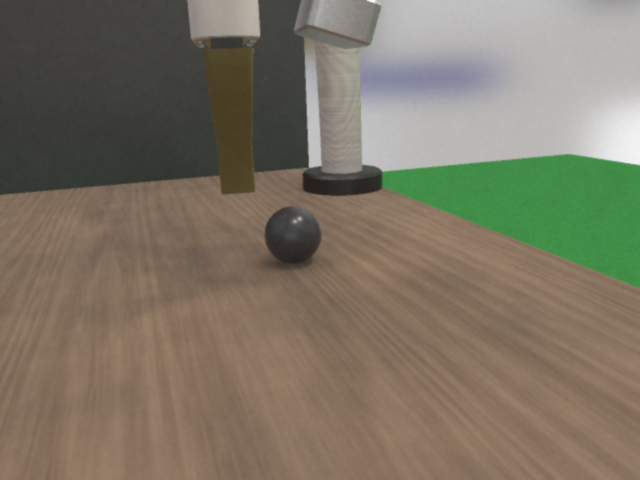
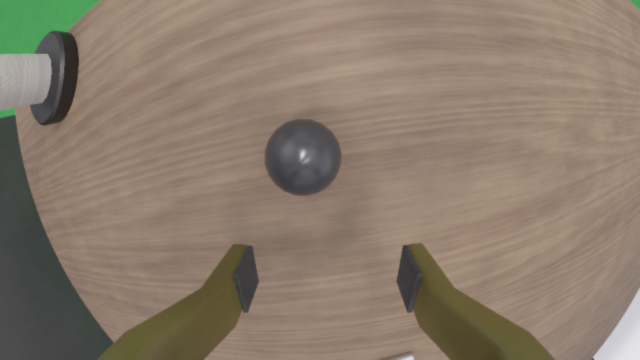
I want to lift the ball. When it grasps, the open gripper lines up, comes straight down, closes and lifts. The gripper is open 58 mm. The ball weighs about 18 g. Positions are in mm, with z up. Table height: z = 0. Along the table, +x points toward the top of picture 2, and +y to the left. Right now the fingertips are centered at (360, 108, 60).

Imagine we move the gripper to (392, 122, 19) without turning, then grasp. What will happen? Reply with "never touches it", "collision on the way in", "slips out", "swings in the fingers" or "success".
success

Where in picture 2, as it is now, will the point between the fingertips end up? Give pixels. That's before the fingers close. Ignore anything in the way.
(298, 162)

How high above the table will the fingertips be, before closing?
19 mm

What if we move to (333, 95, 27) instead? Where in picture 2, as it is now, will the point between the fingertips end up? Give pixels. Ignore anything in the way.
(349, 269)

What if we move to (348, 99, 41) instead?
(346, 261)

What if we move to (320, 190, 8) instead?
(210, 258)

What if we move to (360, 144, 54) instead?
(242, 254)

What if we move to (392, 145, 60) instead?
(225, 187)

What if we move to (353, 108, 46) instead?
(327, 260)

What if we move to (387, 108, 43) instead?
(328, 188)

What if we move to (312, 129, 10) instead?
(294, 277)
